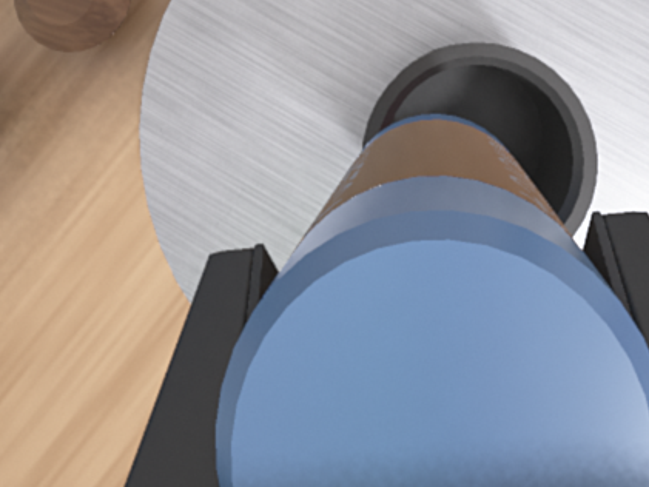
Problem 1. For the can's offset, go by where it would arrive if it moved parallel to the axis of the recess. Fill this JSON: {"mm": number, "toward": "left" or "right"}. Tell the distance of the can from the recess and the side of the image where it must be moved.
{"mm": 10.4, "toward": "right"}
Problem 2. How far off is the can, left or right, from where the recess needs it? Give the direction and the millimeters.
10.4 mm left
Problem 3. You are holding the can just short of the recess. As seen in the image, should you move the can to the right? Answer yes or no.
Yes
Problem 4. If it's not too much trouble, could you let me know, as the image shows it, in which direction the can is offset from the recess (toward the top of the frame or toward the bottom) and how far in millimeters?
Toward the bottom of the frame, 7.8 mm
